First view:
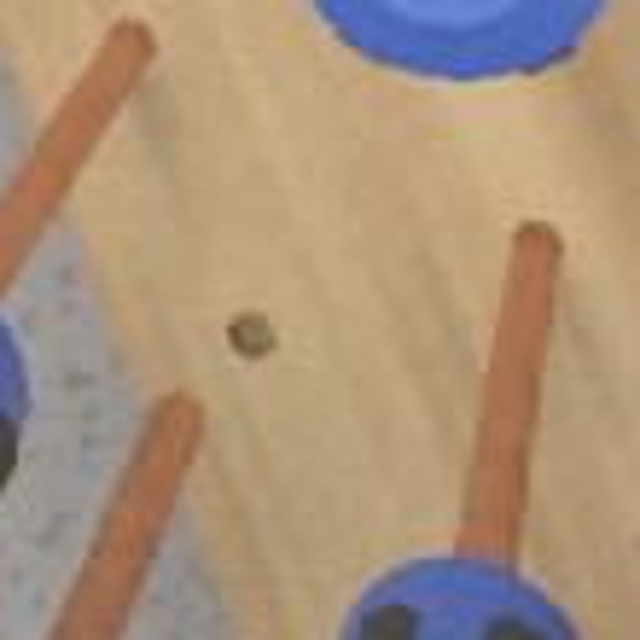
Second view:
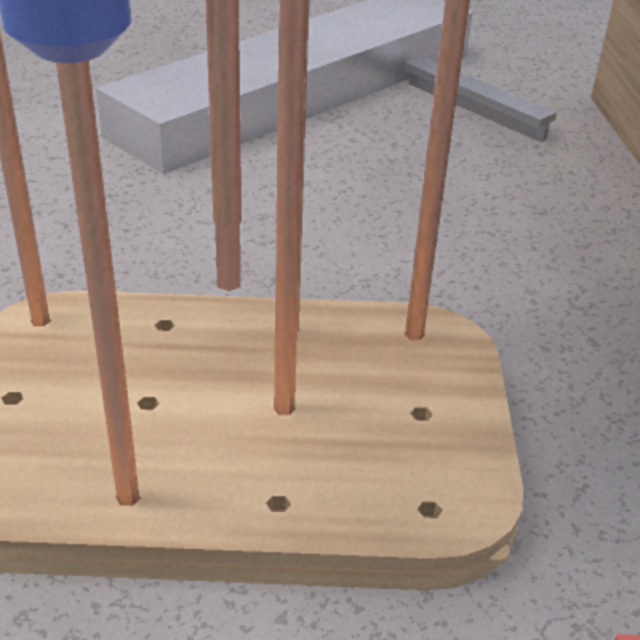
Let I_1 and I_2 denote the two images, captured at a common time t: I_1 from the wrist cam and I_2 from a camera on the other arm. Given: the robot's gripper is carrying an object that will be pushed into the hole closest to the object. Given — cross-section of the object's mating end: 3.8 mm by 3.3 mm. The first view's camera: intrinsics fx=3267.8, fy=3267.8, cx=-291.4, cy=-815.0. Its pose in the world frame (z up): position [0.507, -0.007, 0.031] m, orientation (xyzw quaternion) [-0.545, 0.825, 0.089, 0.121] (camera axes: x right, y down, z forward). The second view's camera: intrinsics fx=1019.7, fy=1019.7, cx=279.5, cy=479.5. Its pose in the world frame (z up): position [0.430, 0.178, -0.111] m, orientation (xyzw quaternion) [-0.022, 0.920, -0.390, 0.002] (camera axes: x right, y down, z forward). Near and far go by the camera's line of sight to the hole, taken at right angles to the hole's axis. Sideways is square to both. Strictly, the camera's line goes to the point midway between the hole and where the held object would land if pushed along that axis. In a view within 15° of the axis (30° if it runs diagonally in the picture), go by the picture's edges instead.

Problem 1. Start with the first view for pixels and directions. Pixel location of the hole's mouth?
(251, 335)
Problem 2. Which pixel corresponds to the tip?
(179, 414)
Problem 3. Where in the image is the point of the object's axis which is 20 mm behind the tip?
(128, 535)
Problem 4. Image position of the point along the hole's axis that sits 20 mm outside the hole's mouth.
(214, 430)
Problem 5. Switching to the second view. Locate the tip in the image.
(229, 284)
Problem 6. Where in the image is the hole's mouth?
(278, 503)
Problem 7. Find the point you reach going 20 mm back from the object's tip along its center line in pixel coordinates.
(225, 147)
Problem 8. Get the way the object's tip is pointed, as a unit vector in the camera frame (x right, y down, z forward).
[-0.01, 0.72, 0.70]
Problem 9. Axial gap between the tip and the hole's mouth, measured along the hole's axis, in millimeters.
38.9 mm
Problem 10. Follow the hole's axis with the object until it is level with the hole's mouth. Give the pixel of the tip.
(234, 486)
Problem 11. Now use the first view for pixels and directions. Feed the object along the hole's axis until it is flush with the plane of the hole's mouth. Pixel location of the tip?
(257, 231)
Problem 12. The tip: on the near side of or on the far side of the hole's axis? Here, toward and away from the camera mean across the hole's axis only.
Near side
